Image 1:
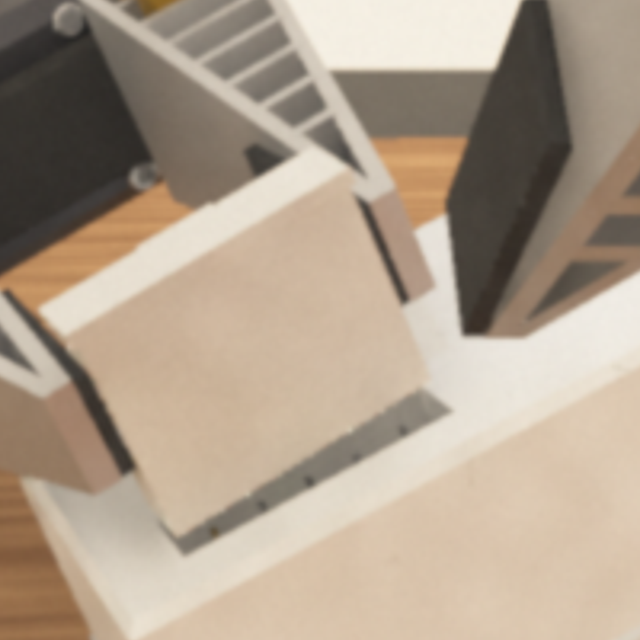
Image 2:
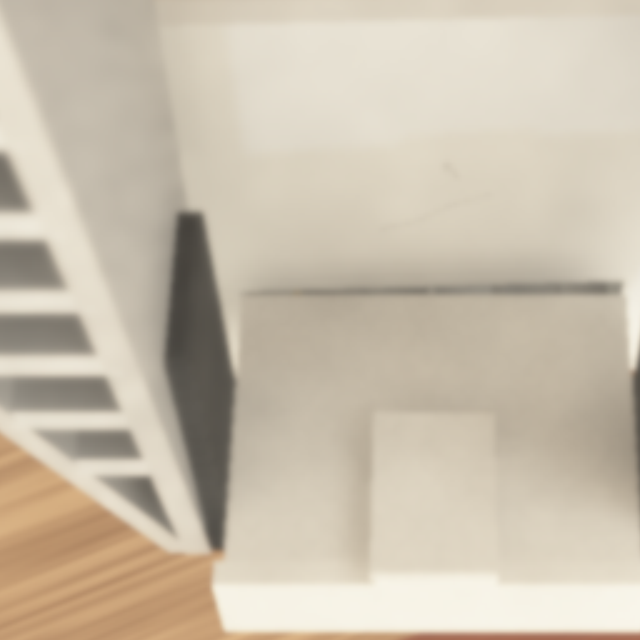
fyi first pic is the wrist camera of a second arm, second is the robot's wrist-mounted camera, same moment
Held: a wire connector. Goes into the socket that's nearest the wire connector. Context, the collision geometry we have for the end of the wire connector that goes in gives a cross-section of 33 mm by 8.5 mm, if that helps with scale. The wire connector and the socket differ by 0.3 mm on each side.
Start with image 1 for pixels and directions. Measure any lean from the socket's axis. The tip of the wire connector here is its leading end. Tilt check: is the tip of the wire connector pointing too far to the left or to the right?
right

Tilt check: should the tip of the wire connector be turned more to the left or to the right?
left

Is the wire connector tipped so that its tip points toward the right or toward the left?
Its tip points toward the right.

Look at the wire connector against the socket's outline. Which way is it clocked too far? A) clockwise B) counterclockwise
B

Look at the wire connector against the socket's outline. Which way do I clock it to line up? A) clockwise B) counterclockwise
A

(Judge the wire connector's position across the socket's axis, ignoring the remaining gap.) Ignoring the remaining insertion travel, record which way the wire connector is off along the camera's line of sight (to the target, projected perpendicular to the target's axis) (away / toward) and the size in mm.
Away, 2.1 mm
